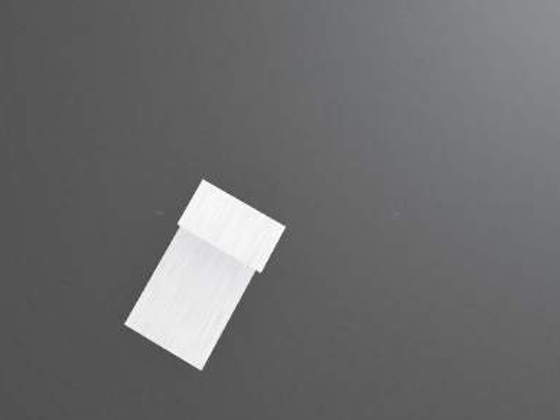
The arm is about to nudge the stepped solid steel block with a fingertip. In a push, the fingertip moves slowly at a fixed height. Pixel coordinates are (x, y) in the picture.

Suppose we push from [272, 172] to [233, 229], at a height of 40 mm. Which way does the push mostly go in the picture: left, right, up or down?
down

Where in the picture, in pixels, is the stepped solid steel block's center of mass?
[214, 253]

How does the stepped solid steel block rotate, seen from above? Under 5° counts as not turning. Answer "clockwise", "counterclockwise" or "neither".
neither
